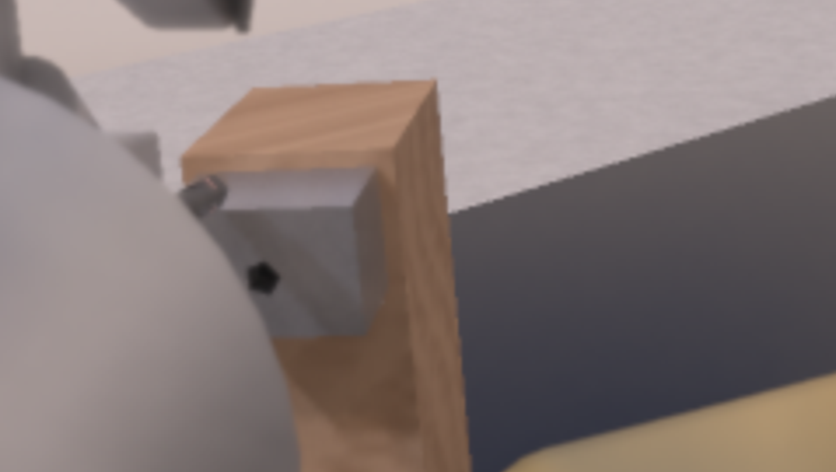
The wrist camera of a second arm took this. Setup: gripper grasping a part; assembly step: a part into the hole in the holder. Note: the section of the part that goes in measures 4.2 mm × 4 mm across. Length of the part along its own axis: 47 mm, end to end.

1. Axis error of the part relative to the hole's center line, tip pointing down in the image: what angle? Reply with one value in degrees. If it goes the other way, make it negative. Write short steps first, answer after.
Tip at x=214, y=190
10 mm back along its center line: x=185, y=204
If it were straight, that would be at x=191, y=215
The difference has a component of 10.5 px up in the image
At about 8.05 px/mm, that's 10.5 / 8.05 = 1.3 mm
Its tail end leans asin(1.3 / 10) = 7° that way, so its tip points down in the image
Answer: +7
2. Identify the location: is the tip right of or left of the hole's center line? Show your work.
Tip at x=214, y=190, hole at x=262, y=278
Gap along the axis ≈ 2.1 mm
Pushed straight in, it lands at x=218, y=185
Its miss has a component of 38.7 px left
Scale that way ≈ 7.64 px/mm
Offset = 38.7 / 7.64 = 5.1 mm
Answer: left
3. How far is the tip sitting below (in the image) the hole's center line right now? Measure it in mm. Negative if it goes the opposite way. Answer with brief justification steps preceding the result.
Tip at x=214, y=190, hole at x=262, y=278
Gap along the axis ≈ 2.1 mm
Pushed straight in, it lands at x=218, y=185
Its miss has a component of 91.5 px up in the image
Scale that way ≈ 7.53 px/mm
Offset = 91.5 / 7.53 = 12.2 mm
Answer: -12.2
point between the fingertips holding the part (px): x=122, y=222
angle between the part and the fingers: 9°
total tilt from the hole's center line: 8°
